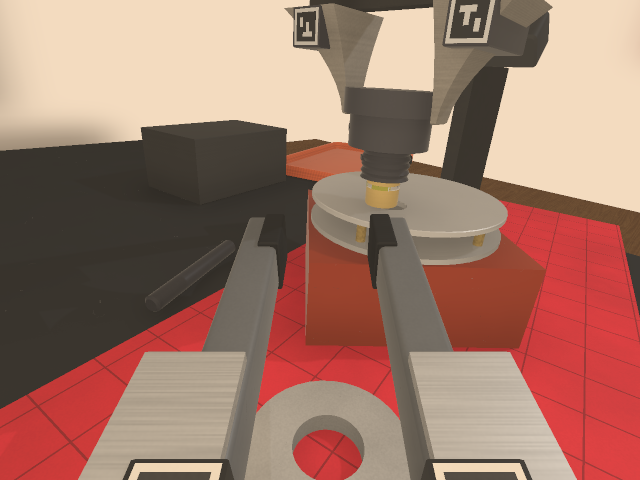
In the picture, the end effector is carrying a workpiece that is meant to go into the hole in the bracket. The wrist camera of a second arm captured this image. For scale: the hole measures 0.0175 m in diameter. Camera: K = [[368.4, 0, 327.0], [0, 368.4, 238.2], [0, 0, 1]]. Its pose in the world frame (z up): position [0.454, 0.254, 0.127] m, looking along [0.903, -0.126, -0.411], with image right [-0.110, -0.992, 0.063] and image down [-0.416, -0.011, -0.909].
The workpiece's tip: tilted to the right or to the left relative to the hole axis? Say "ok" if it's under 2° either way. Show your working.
Tip at (380, 203)
50 mm back along its center line: (392, 103)
If it were straight, that would be at (393, 103)
The difference has a component of 1.2 px to the left
At about 2.12 px/mm, that's 1.2 / 2.12 = 0.6 mm
Its back end leans asin(0.6 / 50) = 1° that way, so its tip points to the right
=> ok
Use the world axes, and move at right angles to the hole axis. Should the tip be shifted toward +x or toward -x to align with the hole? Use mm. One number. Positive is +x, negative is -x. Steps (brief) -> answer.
Move to the right ≈ 4.8 mm, along [-0.29, -0.96, 0.00]
Move away from the viewer ≈ 3.0 mm, along [0.96, -0.29, 0.00]
x: 4.8 × -0.29 + 3.0 × 0.96 = 1.5 mm
=> 1.5
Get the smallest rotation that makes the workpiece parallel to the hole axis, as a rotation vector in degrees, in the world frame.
[0, -1, 0]
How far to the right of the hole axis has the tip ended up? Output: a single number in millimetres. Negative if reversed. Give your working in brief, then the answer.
Tip at (380, 203), hole at (389, 204)
Gap along the axis ≈ 0.9 mm
Pushed straight in, it lands at (380, 205)
Its miss has a component of 9.0 px to the left
Scale that way ≈ 1.89 px/mm
Offset = 9.0 / 1.89 = 4.8 mm
=> -4.8
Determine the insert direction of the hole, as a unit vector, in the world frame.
[0.00, 0.00, -1.00]
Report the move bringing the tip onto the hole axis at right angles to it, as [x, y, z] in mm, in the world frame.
[1.5, -5.4, 0.0]
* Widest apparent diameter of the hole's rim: 33 px
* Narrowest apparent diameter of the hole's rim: 10 px
